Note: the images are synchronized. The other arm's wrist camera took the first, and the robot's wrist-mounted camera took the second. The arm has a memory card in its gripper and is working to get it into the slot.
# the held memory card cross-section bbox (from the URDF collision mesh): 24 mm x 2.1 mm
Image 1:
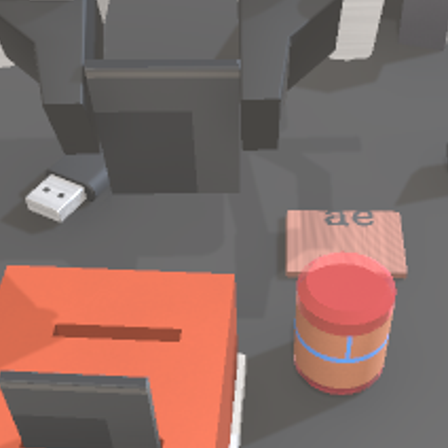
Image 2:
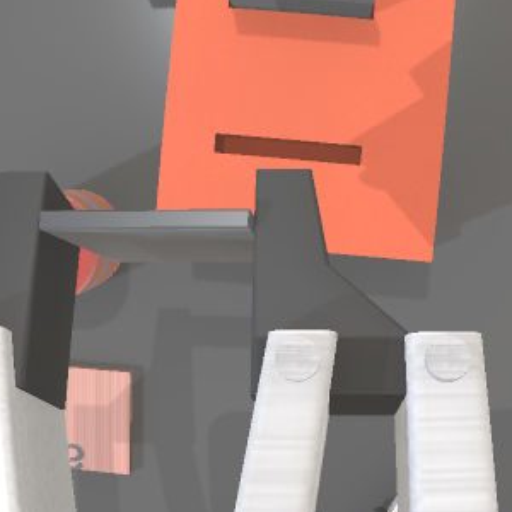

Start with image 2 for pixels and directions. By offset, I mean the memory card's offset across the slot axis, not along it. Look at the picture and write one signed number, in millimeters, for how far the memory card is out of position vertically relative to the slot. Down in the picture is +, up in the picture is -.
+16 mm
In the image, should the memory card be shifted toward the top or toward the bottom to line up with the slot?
Toward the top
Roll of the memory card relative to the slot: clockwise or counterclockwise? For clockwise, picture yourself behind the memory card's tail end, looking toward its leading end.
counterclockwise
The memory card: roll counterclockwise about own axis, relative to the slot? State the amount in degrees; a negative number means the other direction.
+5
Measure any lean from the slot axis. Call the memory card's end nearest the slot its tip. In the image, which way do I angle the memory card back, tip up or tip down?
Tip up
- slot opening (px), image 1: [117, 332]
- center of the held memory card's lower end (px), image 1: [176, 189]
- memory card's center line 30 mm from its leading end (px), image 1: [163, 72]
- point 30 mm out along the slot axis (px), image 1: [93, 219]
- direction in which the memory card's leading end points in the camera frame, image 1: [-0.02, 0.48, 0.88]
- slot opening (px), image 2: [287, 149]
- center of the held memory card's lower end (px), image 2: [193, 255]
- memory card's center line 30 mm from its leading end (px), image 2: [145, 221]
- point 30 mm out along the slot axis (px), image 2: [277, 141]
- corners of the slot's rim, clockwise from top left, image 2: [215, 133], [362, 146], [360, 165], [213, 152]
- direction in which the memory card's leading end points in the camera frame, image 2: [0.02, 0.15, 0.99]
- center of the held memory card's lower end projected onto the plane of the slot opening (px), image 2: [213, 243]
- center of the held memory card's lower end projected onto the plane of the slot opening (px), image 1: [184, 271]
